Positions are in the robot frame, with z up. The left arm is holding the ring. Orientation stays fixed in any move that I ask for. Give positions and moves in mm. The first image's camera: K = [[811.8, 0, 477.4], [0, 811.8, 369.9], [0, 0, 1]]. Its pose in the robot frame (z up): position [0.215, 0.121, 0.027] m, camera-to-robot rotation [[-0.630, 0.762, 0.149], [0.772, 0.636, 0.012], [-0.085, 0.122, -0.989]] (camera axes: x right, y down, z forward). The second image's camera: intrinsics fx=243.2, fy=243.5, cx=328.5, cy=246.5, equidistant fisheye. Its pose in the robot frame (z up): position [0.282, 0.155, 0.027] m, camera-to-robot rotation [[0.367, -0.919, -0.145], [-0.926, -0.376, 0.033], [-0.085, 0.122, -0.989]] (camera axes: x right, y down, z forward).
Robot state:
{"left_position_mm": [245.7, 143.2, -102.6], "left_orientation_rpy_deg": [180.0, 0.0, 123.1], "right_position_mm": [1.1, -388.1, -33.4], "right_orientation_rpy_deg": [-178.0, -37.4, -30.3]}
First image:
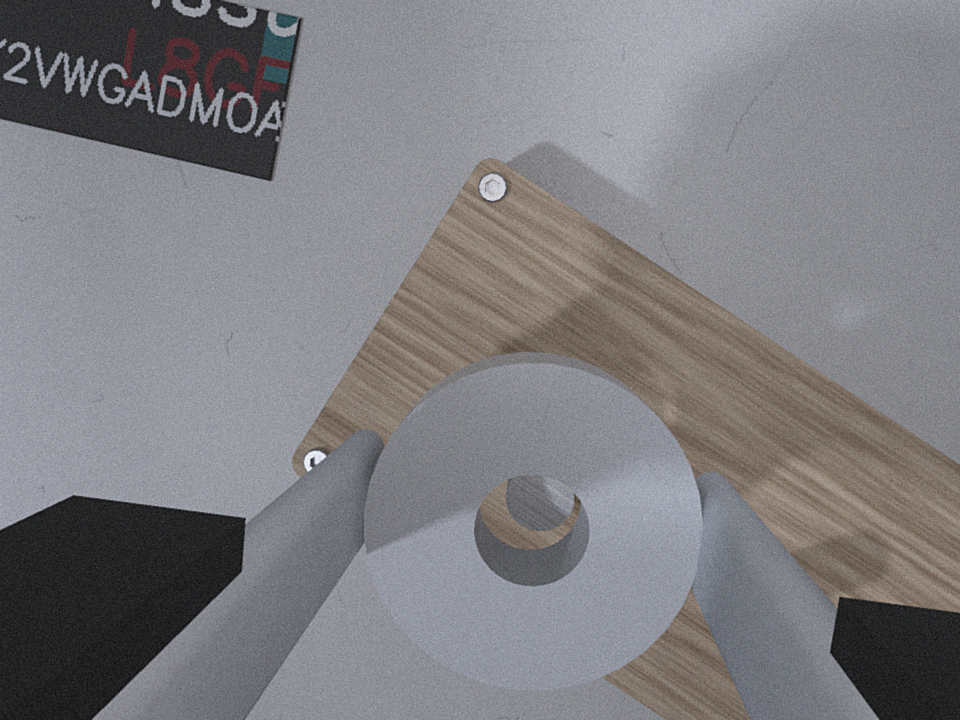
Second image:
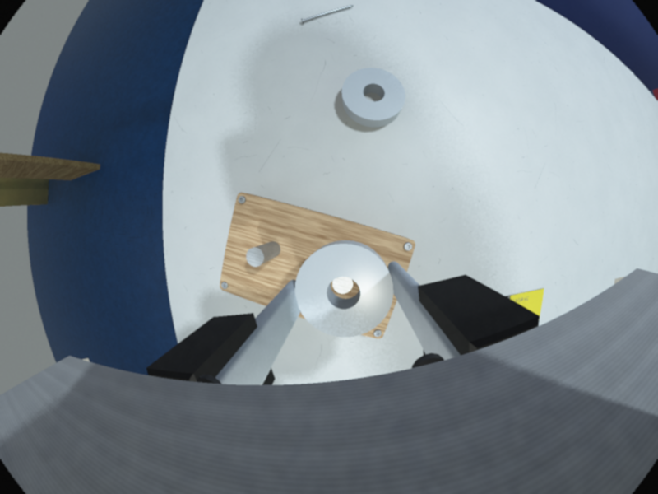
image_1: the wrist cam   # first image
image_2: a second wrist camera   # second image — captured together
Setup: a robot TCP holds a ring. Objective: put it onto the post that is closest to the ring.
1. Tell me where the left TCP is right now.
[245.7, 143.2, -102.6]

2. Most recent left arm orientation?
[180.0, 0.0, 123.1]

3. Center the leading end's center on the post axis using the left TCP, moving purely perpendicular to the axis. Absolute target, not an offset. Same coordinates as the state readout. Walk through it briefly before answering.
Now at [245.7, 143.2, -102.6]
Move by [-0.9, 1.4, 0.0]
x: 245.7 - 0.9 = 244.8
y: 143.2 + 1.4 = 144.6
z: -102.6 + 0.0 = -102.6
Final answer: [244.8, 144.6, -102.6]
